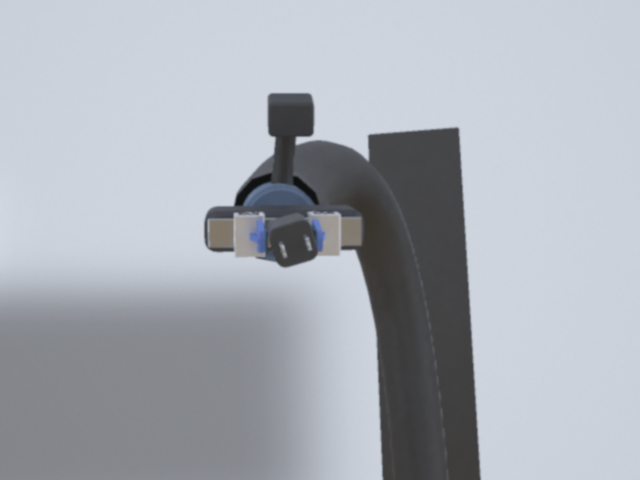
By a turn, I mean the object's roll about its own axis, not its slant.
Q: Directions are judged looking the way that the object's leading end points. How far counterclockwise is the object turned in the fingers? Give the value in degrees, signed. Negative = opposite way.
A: -16
